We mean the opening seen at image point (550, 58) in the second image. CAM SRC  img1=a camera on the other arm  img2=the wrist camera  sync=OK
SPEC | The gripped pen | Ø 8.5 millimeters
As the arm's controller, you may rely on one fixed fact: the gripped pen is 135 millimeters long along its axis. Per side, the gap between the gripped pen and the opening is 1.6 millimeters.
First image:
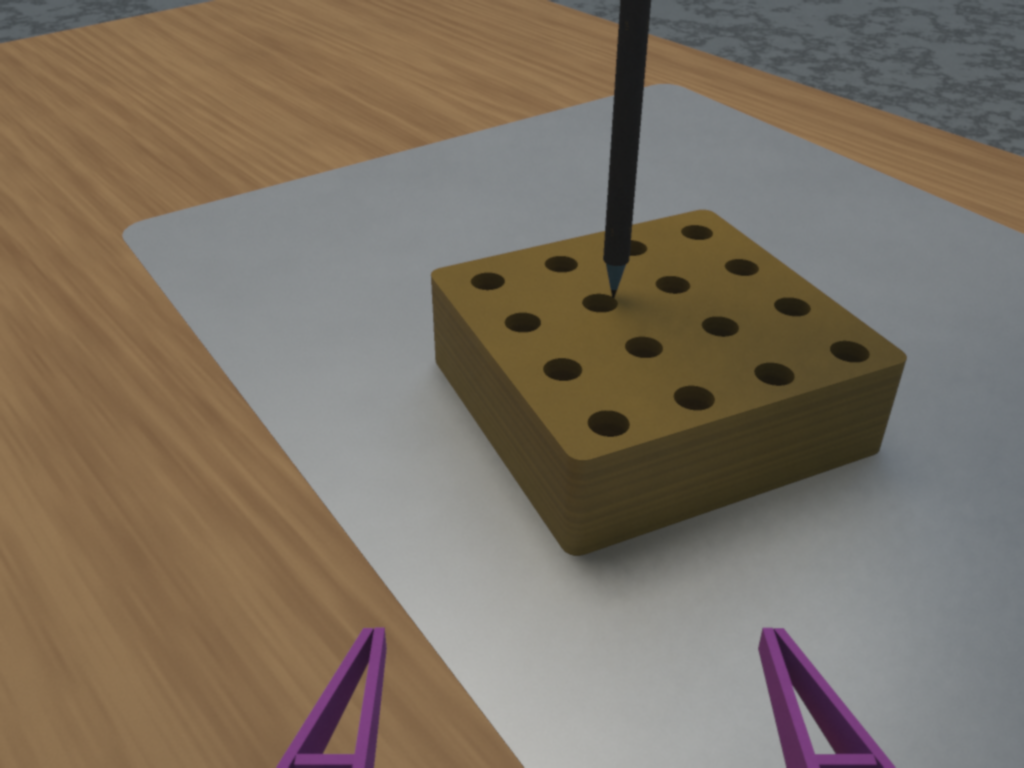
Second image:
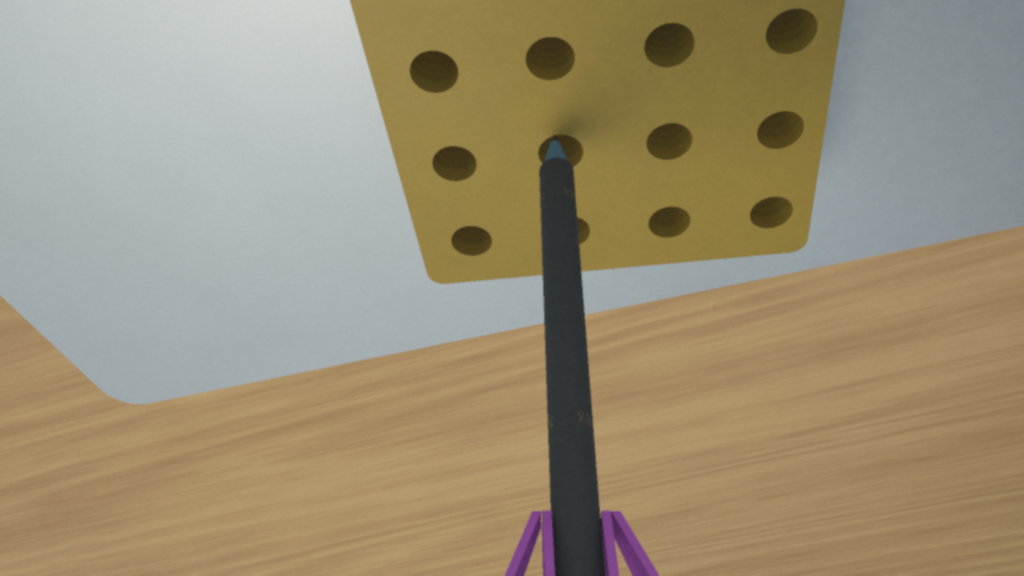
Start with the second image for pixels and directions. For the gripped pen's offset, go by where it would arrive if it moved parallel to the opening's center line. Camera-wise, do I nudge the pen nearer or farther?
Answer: nearer
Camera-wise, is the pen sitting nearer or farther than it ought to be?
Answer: farther
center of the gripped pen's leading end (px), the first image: (613, 297)
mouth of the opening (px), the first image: (672, 284)
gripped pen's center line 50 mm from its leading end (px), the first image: (624, 155)
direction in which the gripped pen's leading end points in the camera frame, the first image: [0.00, 0.80, 0.60]
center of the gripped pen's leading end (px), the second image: (554, 136)
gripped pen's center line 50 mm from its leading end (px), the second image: (562, 276)
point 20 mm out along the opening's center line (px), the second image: (553, 108)
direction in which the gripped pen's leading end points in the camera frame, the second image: [0.00, -0.72, 0.69]
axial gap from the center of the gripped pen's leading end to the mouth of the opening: 0.2 mm
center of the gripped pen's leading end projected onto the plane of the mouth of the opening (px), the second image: (554, 135)
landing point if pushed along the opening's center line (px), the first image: (613, 297)
